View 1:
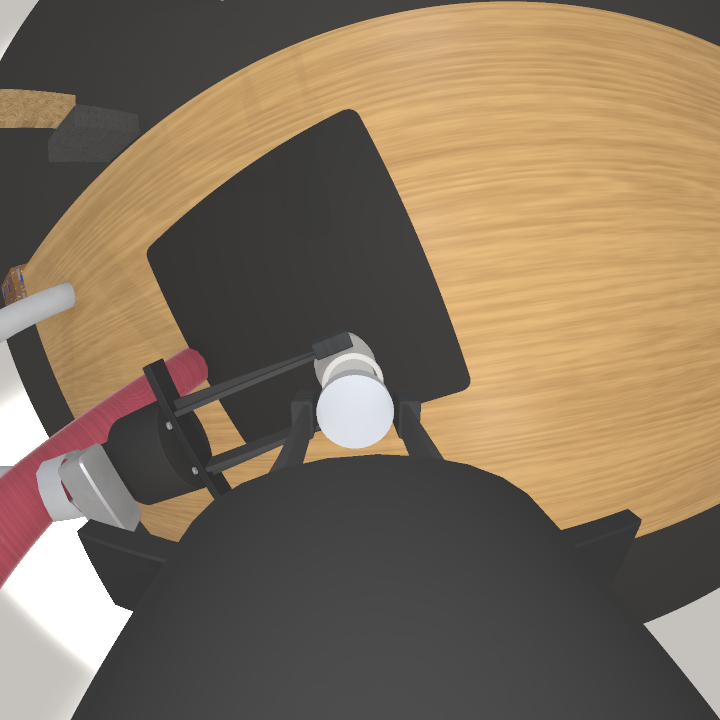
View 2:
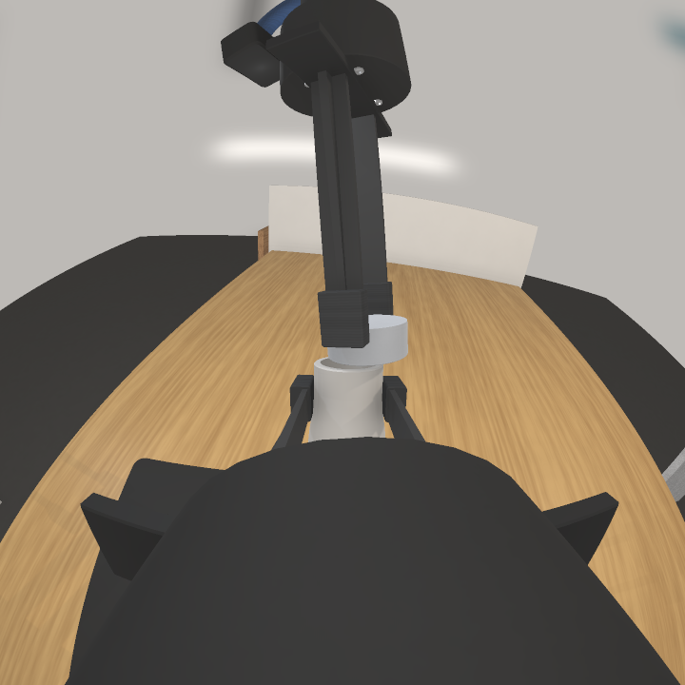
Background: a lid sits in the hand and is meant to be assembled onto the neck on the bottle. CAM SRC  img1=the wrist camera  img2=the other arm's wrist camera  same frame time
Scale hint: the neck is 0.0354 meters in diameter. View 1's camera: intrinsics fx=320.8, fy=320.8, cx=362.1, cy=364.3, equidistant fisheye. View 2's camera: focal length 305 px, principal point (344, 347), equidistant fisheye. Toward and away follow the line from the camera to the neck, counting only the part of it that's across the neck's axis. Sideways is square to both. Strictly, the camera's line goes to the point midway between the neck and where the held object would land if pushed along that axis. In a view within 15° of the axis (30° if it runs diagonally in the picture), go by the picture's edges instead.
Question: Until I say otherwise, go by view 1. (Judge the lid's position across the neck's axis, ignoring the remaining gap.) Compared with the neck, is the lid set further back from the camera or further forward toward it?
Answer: Further back

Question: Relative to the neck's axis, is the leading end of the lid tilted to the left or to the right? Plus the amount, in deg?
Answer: 5 deg right

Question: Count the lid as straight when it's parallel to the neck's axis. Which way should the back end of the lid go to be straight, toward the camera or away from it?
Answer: Away from the camera, by 5°.

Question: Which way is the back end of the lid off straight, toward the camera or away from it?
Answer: Toward the camera, by 5°.

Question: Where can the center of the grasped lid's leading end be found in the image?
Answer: (354, 404)

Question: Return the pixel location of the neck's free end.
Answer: (353, 384)

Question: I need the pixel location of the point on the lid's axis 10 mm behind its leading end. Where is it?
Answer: (355, 409)

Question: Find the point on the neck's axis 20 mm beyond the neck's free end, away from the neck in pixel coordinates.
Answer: (358, 394)

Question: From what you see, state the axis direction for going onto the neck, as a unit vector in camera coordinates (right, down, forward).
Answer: [-0.15, -0.21, 0.97]

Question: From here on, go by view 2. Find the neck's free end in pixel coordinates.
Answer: (348, 362)

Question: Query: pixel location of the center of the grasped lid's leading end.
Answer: (368, 353)

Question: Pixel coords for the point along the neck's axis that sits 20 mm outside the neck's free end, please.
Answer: (349, 323)

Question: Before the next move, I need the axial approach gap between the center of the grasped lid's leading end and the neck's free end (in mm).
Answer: 5.4

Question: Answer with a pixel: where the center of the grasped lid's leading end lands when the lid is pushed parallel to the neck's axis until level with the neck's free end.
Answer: (367, 364)

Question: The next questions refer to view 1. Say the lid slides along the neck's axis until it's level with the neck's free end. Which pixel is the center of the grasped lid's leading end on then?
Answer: (353, 400)
